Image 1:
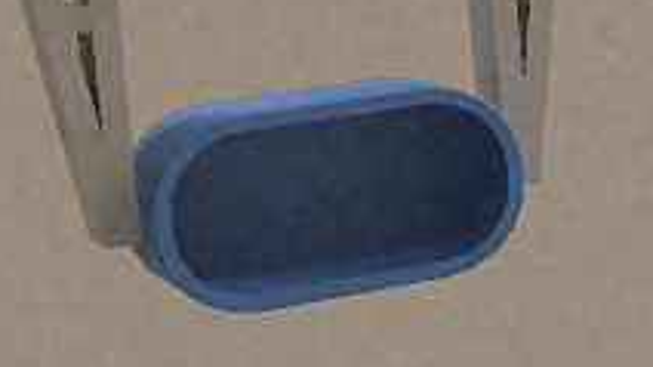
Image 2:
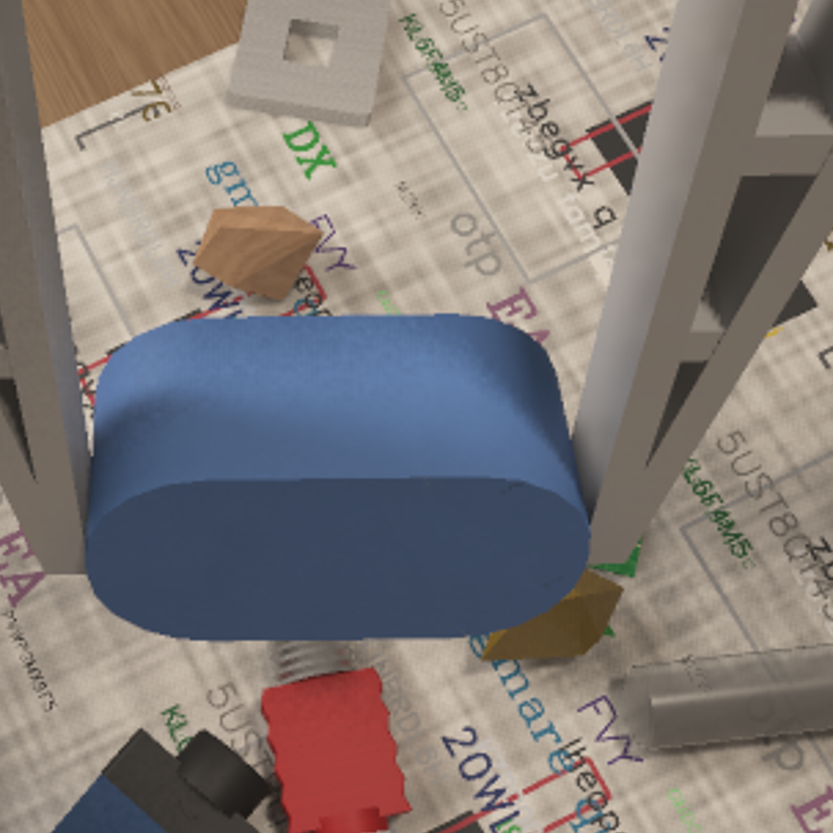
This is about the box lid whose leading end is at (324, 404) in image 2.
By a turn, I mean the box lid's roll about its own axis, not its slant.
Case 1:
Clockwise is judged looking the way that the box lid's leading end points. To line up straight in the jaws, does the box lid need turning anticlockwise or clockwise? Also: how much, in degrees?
1.1° anticlockwise
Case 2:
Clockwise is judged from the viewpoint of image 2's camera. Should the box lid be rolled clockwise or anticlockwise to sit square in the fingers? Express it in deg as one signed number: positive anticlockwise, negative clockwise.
1.1
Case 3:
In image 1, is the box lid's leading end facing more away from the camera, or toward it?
toward
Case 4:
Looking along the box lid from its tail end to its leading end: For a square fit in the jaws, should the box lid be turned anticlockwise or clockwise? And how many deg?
1.1° anticlockwise
